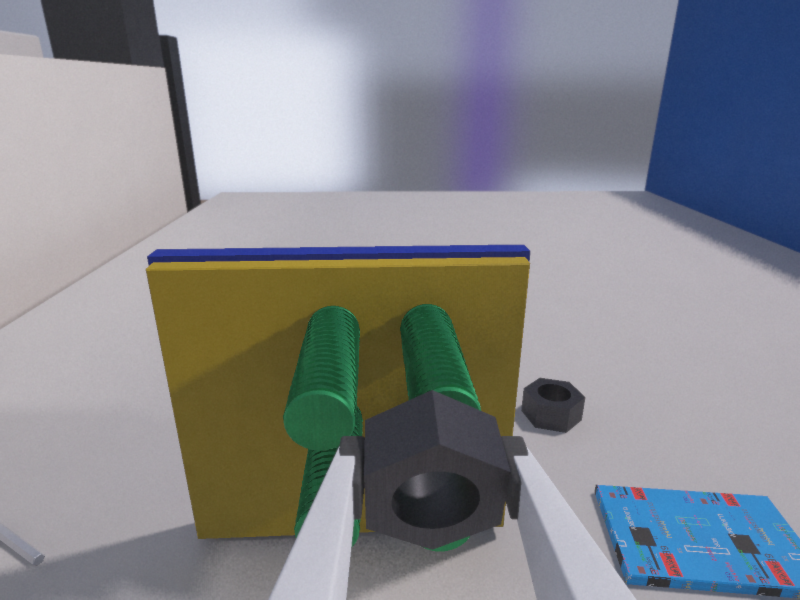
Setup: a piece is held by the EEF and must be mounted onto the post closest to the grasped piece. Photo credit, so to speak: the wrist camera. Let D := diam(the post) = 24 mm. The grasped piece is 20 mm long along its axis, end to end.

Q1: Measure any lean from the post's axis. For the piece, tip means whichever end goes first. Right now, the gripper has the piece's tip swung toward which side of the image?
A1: Right
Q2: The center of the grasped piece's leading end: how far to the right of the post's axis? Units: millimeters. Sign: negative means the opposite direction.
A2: -7.2
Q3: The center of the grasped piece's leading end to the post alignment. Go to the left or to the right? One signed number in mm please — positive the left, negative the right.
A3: -7.2
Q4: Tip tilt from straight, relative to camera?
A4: 9° toward the camera.
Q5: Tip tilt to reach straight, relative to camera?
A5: 9° away from the camera.
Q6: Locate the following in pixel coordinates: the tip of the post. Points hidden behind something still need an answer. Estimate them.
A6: [447, 419]
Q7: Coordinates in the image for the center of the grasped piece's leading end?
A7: [429, 444]
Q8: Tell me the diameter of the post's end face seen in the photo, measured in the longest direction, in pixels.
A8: 66 px
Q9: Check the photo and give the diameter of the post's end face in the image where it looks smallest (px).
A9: 55 px
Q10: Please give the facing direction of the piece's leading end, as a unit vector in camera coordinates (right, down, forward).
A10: [-0.04, -0.53, 0.85]
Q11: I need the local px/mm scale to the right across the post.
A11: 3.1
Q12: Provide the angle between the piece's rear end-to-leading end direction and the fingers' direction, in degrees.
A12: 13 degrees
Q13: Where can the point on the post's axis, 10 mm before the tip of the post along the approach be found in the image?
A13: [451, 438]
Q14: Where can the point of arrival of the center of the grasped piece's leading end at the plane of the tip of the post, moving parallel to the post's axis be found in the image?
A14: [425, 421]
